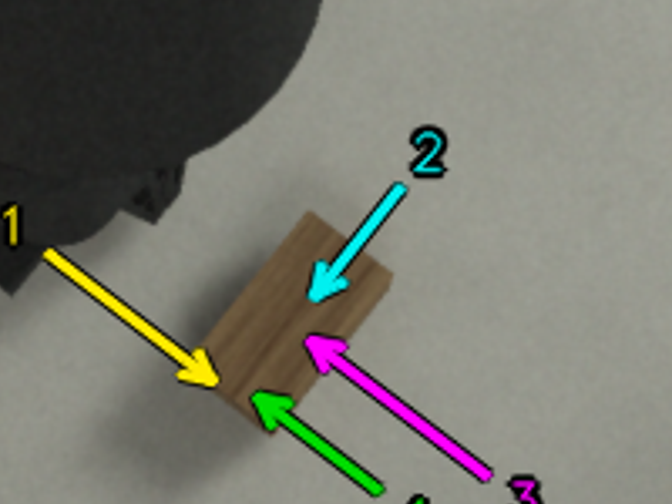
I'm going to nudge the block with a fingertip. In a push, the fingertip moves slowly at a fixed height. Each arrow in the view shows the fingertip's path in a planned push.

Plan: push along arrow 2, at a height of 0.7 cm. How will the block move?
It slides along with almost no turn.
